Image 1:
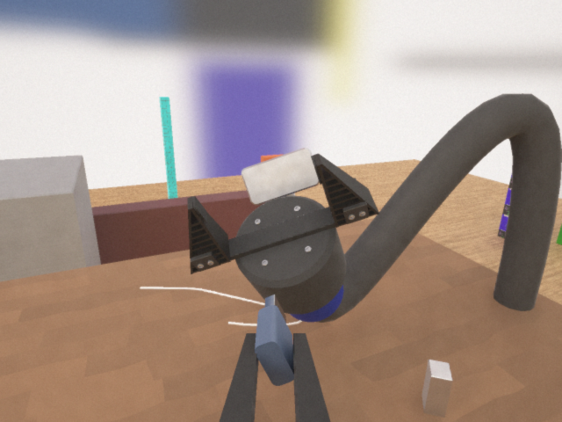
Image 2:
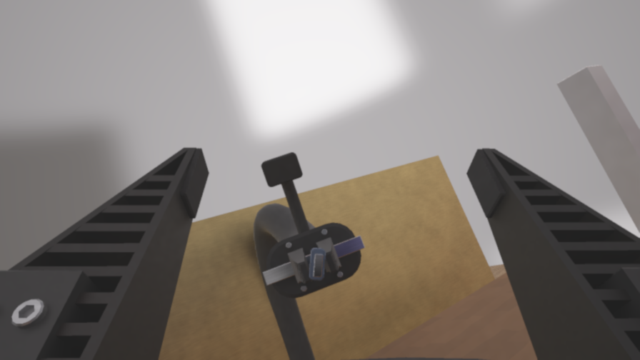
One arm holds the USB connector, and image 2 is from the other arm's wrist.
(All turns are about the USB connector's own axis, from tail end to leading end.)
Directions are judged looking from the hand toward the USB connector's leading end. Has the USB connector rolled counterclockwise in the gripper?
Yes
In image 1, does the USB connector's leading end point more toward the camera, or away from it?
Away
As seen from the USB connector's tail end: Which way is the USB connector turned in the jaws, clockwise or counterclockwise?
Counterclockwise
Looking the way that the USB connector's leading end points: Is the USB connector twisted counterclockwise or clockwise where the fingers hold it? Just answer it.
Counterclockwise
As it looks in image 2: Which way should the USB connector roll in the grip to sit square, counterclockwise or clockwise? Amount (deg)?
Counterclockwise, 25°
